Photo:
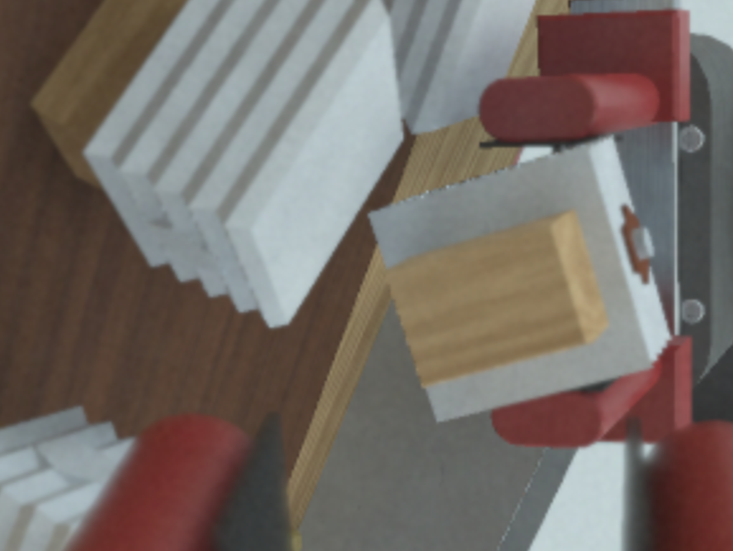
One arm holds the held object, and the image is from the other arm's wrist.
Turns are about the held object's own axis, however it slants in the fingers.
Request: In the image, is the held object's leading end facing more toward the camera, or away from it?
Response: toward

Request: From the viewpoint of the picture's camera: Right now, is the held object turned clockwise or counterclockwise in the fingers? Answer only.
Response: counterclockwise

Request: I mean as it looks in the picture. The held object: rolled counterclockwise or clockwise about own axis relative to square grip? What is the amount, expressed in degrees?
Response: 15.3° counterclockwise
